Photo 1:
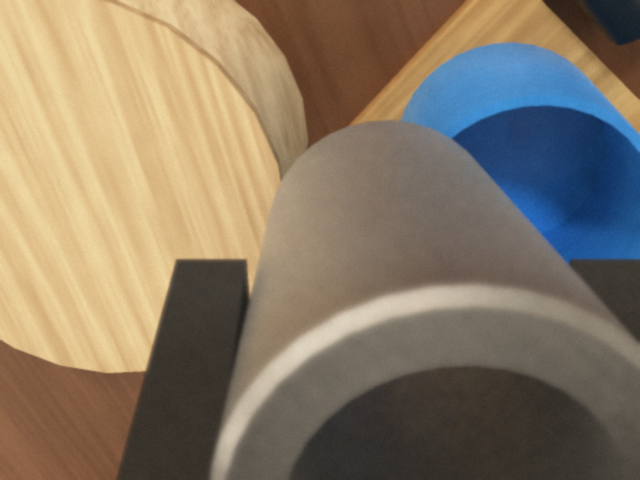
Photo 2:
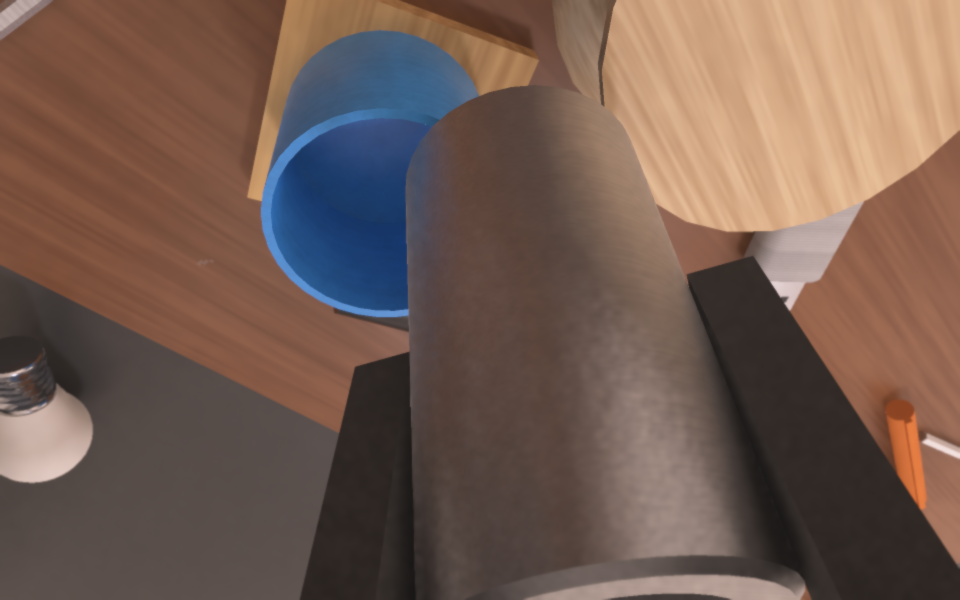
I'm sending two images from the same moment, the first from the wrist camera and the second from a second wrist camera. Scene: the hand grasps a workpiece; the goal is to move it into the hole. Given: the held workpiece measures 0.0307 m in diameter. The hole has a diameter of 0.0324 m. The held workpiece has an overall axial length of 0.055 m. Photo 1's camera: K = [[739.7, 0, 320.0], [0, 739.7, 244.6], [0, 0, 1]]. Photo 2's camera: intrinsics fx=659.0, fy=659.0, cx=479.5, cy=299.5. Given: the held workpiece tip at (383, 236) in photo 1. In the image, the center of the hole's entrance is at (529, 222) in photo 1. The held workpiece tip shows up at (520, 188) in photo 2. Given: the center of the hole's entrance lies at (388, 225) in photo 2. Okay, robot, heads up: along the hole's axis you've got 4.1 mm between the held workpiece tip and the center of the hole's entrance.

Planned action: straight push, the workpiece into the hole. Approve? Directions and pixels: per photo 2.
Not yet. Tilt the workpiece's rear end 2.6° right and 9.1° toward the camera, pivoting on its tip. Shift the workpiece 18.8 mm left and 5.1 mm away from the camera. Then guide it straight in.
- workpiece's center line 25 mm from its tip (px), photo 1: (403, 315)
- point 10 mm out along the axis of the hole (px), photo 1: (543, 258)
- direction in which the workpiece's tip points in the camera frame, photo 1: [0.00, -0.33, 0.94]
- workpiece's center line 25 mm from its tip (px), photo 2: (550, 336)
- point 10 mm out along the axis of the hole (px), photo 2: (389, 267)
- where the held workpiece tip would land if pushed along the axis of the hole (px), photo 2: (516, 173)
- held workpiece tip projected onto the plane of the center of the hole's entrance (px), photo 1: (383, 222)
